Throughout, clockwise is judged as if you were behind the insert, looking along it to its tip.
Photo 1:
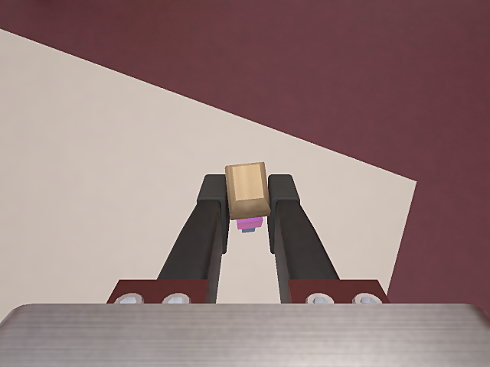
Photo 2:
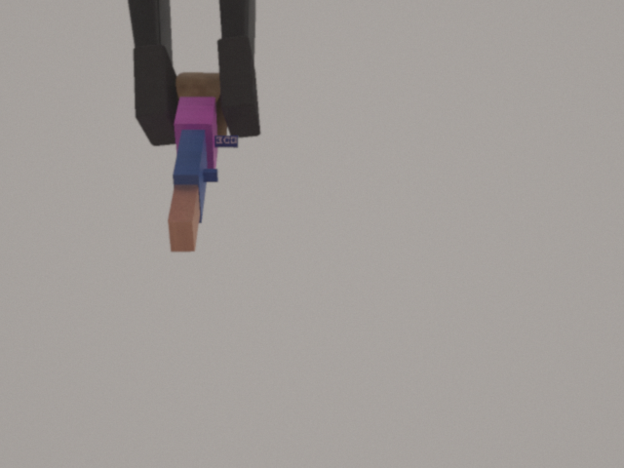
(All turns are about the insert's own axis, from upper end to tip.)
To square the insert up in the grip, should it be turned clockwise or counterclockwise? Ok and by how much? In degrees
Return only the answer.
6° clockwise
